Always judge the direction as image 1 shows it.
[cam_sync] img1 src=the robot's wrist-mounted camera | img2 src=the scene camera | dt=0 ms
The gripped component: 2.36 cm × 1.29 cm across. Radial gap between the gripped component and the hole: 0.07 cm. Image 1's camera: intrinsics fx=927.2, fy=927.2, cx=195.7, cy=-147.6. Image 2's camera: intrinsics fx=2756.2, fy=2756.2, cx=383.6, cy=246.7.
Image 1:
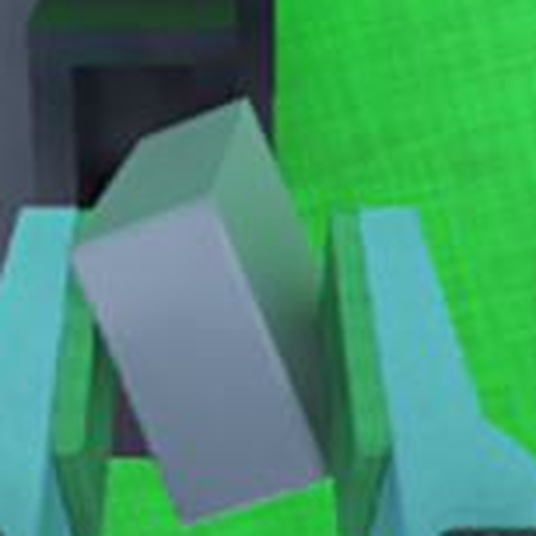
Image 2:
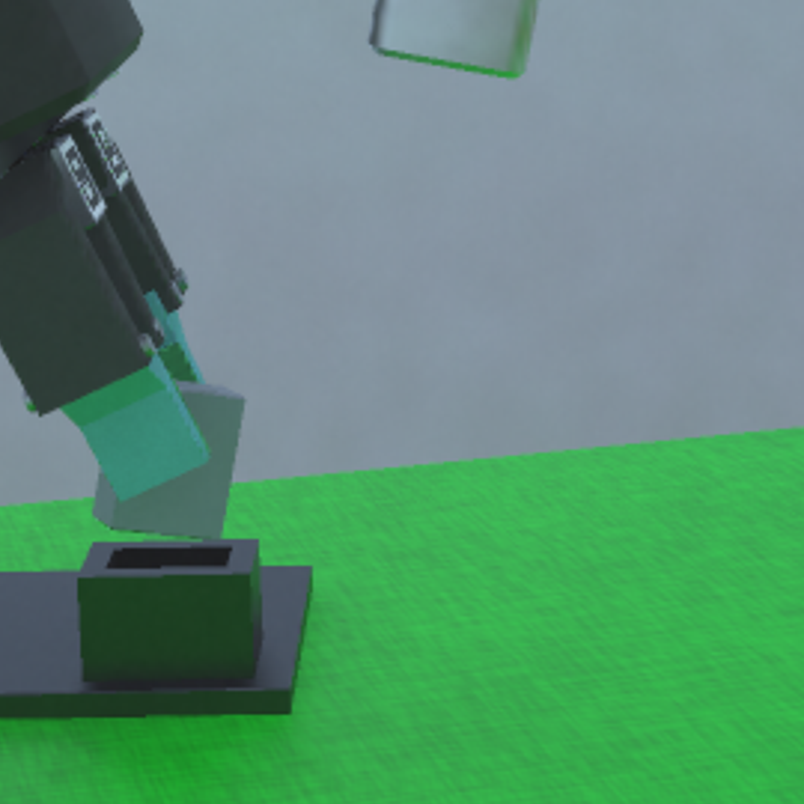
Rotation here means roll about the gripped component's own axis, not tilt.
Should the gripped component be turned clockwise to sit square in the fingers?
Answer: yes
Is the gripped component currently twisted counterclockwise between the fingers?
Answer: yes
